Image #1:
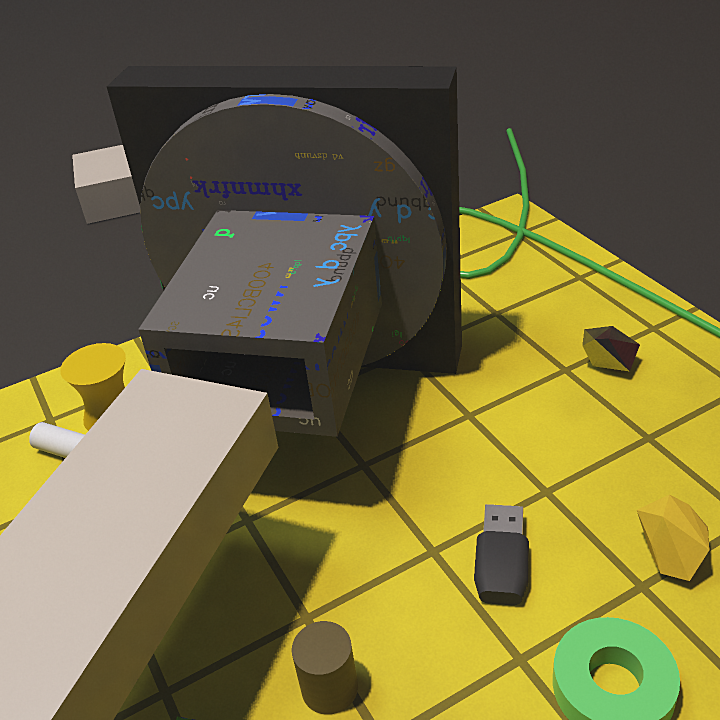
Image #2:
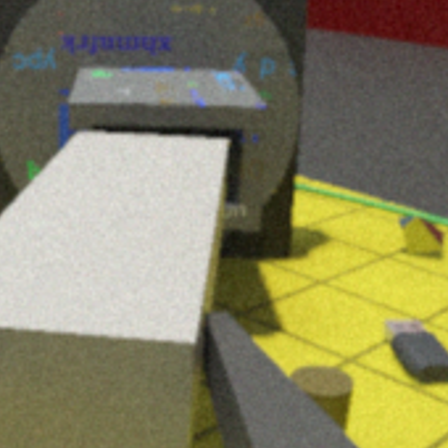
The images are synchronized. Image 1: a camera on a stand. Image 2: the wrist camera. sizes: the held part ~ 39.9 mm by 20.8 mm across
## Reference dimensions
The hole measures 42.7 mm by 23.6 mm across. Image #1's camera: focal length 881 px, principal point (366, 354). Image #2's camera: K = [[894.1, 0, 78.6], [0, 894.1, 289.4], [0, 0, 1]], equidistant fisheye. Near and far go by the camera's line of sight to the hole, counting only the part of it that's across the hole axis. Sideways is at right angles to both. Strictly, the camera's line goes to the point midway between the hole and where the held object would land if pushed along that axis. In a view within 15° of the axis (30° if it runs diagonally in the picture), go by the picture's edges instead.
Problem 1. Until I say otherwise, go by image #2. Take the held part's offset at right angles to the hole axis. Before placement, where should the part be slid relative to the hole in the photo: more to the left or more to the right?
It should be slid more to the right.
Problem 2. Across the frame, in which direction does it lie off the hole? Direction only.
left
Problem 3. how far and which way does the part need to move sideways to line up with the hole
4.7 mm right
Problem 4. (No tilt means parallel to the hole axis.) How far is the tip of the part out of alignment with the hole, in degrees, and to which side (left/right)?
8 degrees, right
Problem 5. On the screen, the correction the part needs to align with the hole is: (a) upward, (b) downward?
(b) downward
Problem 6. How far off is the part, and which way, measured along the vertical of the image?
1.3 mm toward the top
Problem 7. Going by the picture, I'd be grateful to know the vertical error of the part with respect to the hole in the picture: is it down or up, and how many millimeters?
Up, 1.3 mm
